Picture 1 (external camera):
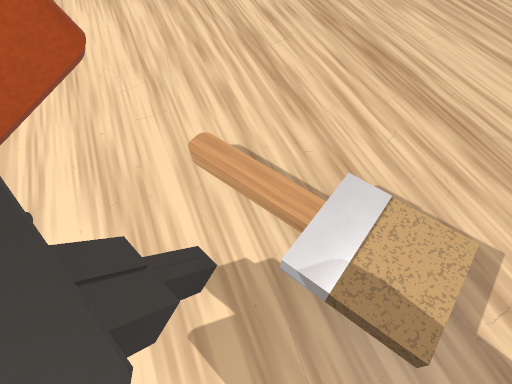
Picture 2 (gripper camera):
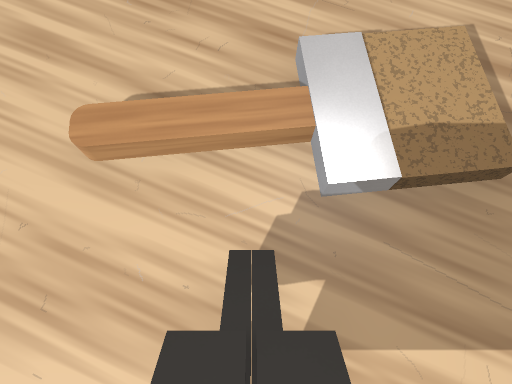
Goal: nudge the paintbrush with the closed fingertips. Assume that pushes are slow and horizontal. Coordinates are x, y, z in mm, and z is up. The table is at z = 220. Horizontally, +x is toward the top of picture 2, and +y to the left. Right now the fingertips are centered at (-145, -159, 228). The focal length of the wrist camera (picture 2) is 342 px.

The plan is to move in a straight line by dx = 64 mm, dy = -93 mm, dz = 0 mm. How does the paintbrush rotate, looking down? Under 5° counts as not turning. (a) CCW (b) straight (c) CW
a

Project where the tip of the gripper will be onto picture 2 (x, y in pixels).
(489, 105)

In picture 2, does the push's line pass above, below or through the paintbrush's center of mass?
Below it

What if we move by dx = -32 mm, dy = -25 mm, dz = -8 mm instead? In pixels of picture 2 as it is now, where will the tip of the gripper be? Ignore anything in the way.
(330, 378)
